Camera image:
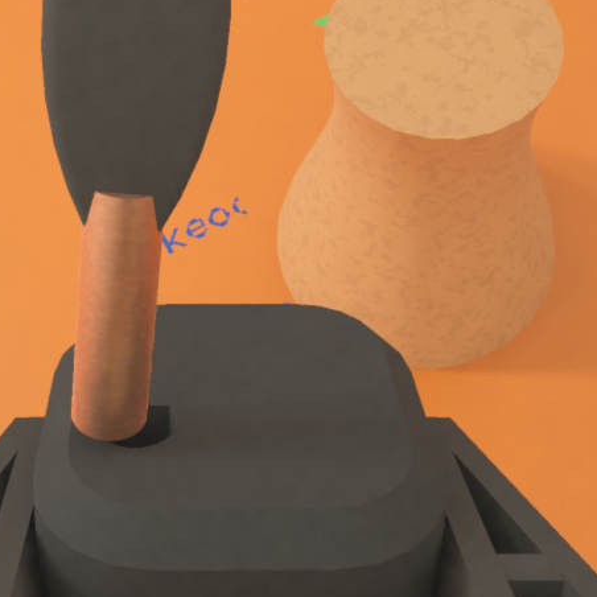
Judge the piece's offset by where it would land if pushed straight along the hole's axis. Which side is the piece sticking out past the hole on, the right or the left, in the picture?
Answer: left
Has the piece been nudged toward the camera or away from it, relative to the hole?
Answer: Toward it
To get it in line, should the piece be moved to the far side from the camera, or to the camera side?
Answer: To the far side from the camera, 1.0 mm.
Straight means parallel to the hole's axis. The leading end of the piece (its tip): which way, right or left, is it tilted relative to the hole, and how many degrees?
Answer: Left, 5°
